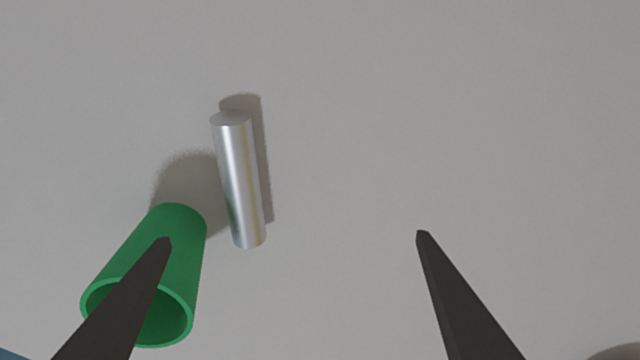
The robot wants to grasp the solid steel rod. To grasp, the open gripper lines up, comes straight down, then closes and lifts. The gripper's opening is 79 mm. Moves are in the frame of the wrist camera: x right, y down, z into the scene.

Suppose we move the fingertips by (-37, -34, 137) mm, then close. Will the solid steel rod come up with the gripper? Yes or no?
Yes

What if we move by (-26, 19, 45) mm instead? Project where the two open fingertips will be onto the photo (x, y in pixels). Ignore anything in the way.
(148, 270) and (330, 265)

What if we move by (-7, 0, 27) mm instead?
(178, 231) and (382, 225)

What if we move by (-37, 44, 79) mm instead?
(155, 304) and (307, 300)

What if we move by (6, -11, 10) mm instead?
(200, 207) and (427, 201)

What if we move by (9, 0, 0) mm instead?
(199, 241) and (444, 235)

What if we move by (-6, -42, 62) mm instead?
(206, 134) and (372, 129)

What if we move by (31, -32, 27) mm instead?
(277, 148) and (480, 142)

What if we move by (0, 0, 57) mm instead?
(216, 222) and (386, 218)
